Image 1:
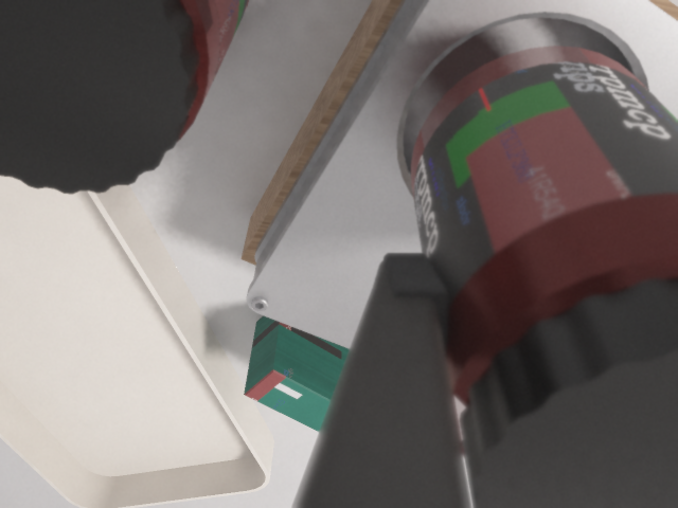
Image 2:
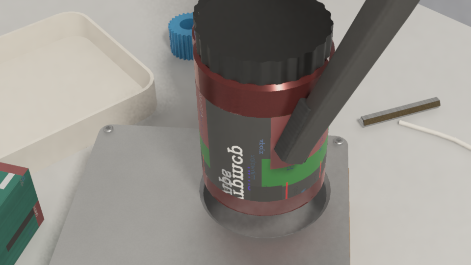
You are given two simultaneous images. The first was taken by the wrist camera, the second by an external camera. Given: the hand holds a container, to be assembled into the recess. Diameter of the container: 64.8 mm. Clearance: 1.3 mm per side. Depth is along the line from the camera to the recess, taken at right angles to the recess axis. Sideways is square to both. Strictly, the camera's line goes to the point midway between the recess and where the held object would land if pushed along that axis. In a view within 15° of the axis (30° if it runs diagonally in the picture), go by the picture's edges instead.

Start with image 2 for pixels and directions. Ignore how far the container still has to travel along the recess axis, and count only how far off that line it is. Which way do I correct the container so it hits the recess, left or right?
right
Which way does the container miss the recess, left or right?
left
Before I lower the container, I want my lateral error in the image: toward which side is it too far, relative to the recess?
The left.
